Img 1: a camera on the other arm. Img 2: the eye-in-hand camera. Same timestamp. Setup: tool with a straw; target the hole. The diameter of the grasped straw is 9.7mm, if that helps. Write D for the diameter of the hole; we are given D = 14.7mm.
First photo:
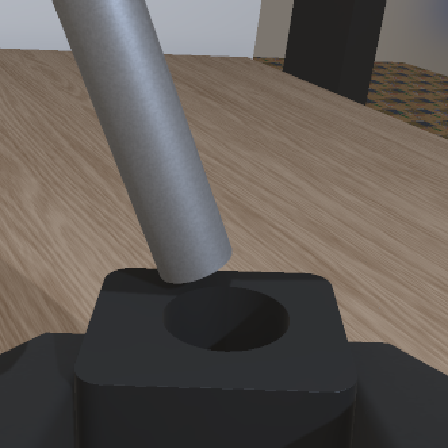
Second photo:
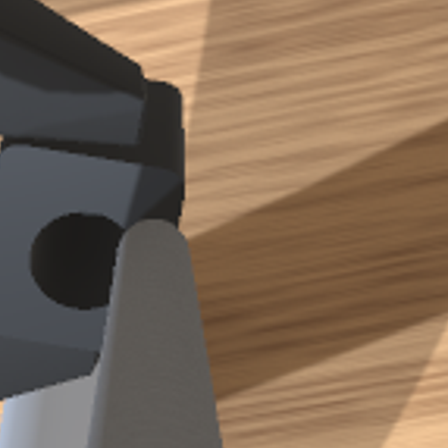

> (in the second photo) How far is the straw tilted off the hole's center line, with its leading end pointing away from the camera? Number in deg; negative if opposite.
19

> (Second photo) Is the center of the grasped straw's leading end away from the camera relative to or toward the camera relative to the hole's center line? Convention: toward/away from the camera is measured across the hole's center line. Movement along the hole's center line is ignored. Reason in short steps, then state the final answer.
The second photo: leading end at (153, 255), hole at (83, 261)
The first photo: leading end at (195, 261), hole at (225, 316)
Let g be the gap along the axis, d the offset away from the second photo's camera, and s the offset to the right in the second photo
s ≈ 9.4 mm
In the second photo it looks -1.7 mm out along the axis: 0.46 g + 0.89 d - 0.04 s = -1.7
In the first photo it looks 6.6 mm out along the axis: 0.87 g + 0.06 d + 0.49 s = 6.6
Solving: g = 2.5 mm, d = -2.8 mm
=> toward

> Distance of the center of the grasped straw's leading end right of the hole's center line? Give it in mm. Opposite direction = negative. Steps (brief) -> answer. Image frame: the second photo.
Leading end at (153, 255), hole at (83, 261)
Gap along the axis ≈ 2.5 mm
Pushed straight in, it lands at (153, 246)
Its miss has a component of 69.2 px right
Scale that way ≈ 7.39 px/mm
Offset = 69.2 / 7.39 = 9.4 mm
=> 9.4
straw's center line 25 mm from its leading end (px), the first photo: (127, 77)
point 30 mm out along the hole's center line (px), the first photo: (234, 58)
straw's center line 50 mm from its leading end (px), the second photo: (153, 317)
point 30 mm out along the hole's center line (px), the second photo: (71, 376)
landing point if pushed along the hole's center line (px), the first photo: (195, 279)

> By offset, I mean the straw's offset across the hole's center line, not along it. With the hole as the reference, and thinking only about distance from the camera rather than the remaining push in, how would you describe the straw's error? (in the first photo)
Further from the camera than the target

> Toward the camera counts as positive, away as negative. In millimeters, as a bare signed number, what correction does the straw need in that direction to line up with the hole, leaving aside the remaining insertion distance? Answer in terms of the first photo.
9.0
